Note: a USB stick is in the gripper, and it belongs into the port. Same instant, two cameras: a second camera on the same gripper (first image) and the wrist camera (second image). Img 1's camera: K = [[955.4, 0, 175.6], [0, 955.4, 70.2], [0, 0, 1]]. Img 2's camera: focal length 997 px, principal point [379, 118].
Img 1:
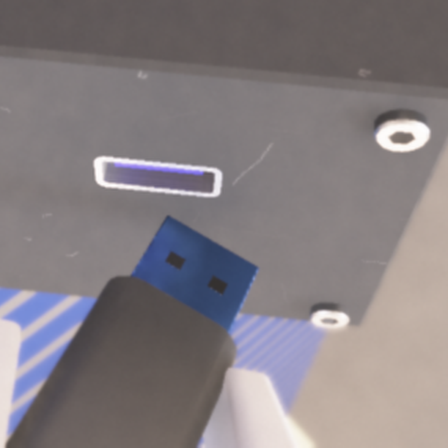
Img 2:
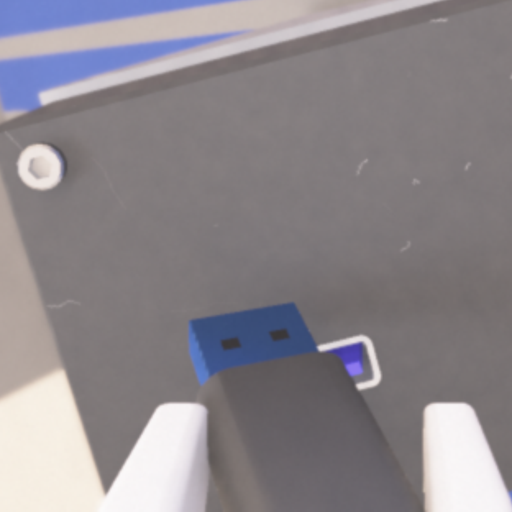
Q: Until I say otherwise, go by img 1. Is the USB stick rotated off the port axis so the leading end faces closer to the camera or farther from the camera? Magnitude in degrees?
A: Farther, 20°
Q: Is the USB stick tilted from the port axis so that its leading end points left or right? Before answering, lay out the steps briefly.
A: Leading end at [207, 251]
20 mm back along its center line: [137, 382]
If it were straight, that would be at [190, 430]
The difference has a component of 57.9 px left
At about 9.96 px/mm, that's 57.9 / 9.96 = 5.8 mm
Its tail end leans asin(5.8 / 20) = 17° that way, so its leading end points right
Answer: Right
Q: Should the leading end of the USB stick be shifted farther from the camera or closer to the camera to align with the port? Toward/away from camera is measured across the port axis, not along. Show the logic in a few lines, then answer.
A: Img 1: leading end at [207, 251], port at [158, 177]
Img 2: leading end at [242, 326], port at [318, 372]
Let g be the gap along the axis, d the offset away from img 1's camera, and s the offset to the right in img 1
s ≈ 6.4 mm
In img 1 it looks 7.7 mm out along the axis: 0.87 g + 0.49 d - 0.02 s = 7.7
In img 2 it looks -3.8 mm out along the axis: 0.39 g - 0.86 d + 0.33 s = -3.8
Solving: g = 4.1 mm, d = 8.7 mm
Answer: Closer
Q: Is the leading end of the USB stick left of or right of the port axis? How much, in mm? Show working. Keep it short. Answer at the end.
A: Leading end at [207, 251], port at [158, 177]
Gap along the axis ≈ 4.0 mm
Pushed straight in, it lands at [210, 220]
Its miss has a component of 56.3 px right
Scale that way ≈ 8.81 px/mm
Offset = 56.3 / 8.81 = 6.4 mm
Answer: Right, 6.4 mm
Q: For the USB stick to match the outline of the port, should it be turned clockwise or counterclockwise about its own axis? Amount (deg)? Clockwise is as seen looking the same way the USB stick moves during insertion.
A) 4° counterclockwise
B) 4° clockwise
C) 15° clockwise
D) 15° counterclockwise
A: D
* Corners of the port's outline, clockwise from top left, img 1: [100, 159], [216, 171], [213, 193], [102, 182]
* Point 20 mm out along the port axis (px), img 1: [134, 355]
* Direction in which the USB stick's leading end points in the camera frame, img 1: [0.37, -0.50, 0.79]
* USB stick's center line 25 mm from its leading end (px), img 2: [309, 483]
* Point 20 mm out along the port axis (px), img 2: [306, 456]
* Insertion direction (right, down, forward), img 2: [0.00, -0.15, 0.99]
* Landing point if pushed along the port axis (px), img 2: [246, 314]
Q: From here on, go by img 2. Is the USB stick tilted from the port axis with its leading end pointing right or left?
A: Left
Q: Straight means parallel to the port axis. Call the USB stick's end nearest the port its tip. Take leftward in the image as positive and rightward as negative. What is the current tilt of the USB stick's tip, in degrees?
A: 24°
